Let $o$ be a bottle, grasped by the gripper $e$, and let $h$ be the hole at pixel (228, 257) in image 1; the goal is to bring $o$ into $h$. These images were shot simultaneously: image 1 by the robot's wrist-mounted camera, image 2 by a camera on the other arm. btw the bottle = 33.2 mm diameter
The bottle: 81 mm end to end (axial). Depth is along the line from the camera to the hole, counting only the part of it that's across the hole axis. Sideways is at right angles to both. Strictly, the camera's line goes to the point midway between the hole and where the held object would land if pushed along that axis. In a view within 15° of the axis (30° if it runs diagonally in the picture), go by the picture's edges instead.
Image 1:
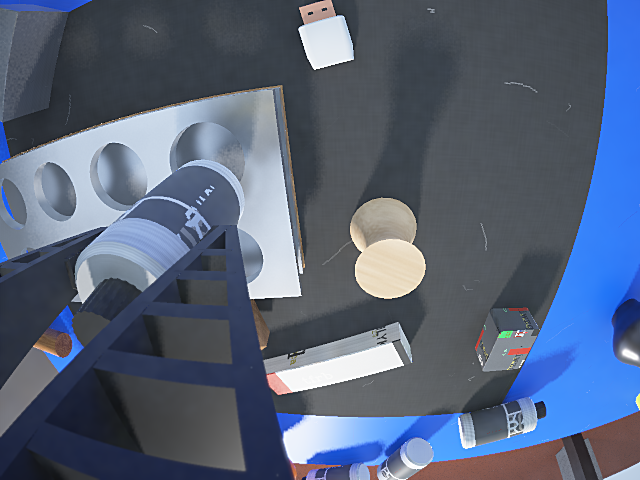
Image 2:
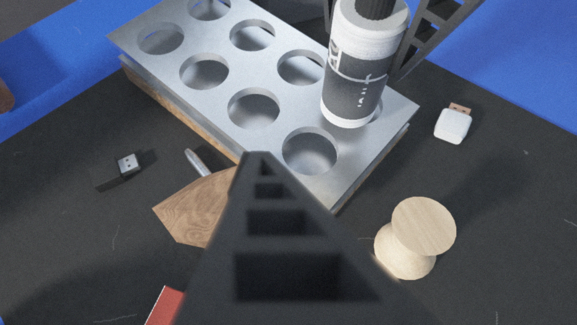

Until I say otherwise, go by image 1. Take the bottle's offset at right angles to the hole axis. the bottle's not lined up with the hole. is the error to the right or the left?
to the left

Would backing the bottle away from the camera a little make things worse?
No

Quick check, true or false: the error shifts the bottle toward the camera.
True
